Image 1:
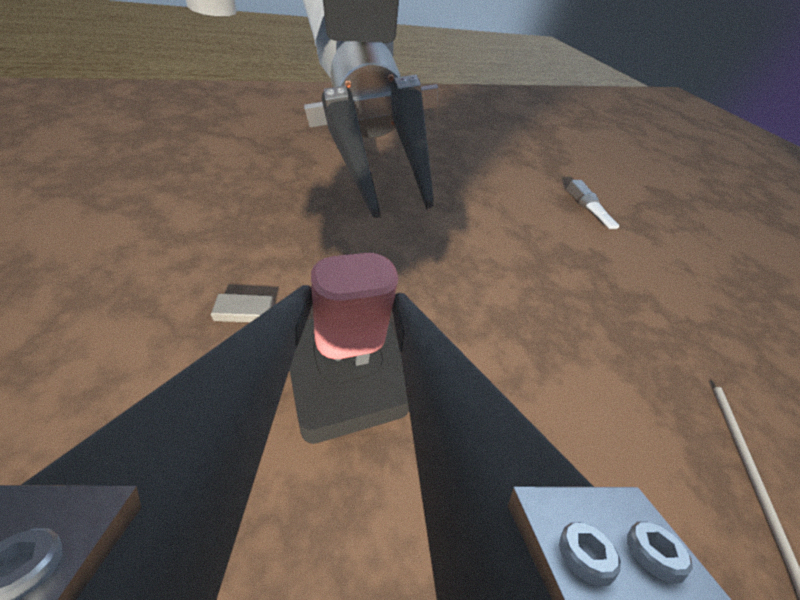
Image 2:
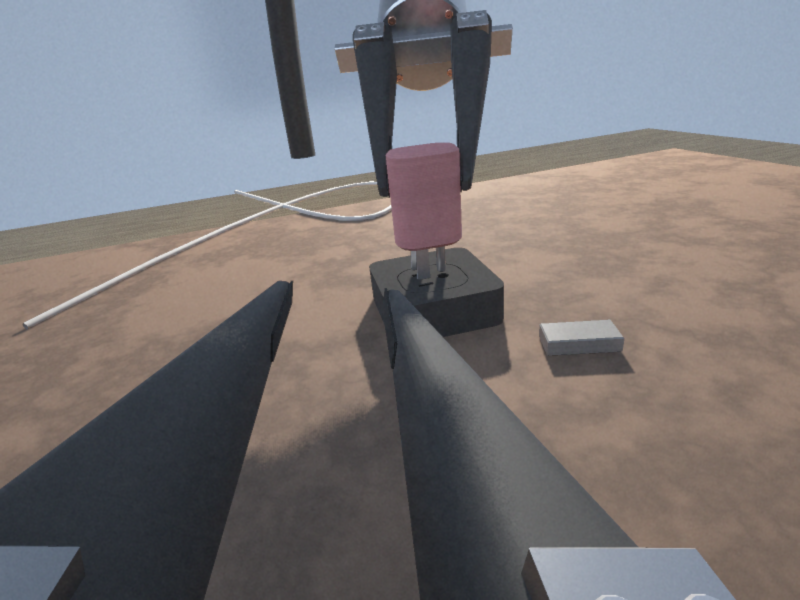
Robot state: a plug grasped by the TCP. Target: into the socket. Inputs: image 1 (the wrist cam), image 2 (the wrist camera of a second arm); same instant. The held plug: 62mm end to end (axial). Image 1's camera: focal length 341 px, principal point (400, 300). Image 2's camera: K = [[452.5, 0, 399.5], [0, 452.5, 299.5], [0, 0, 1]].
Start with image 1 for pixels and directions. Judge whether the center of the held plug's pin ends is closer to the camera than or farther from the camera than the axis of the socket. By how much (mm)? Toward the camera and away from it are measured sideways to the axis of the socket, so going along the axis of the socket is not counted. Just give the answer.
closer, 2.5 mm
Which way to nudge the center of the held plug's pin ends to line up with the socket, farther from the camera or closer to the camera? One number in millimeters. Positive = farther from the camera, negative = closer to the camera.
+2.5
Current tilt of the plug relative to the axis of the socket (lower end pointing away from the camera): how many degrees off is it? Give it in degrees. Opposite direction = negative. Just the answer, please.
0.0
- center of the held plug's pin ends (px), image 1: (349, 354)
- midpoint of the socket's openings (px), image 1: (348, 352)
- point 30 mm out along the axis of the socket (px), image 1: (350, 318)
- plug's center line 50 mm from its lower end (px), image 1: (354, 292)
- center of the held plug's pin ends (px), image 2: (430, 272)
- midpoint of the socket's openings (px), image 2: (432, 277)
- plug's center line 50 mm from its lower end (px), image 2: (423, 174)
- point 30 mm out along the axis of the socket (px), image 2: (428, 221)
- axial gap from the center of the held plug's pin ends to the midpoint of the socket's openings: 1.8 mm
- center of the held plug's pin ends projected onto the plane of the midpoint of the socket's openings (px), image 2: (430, 275)
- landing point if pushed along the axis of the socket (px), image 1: (349, 356)
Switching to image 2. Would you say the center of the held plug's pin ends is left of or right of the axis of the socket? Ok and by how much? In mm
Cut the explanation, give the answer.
left, 0.5 mm
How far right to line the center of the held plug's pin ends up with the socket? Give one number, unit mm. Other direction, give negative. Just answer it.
+0.5
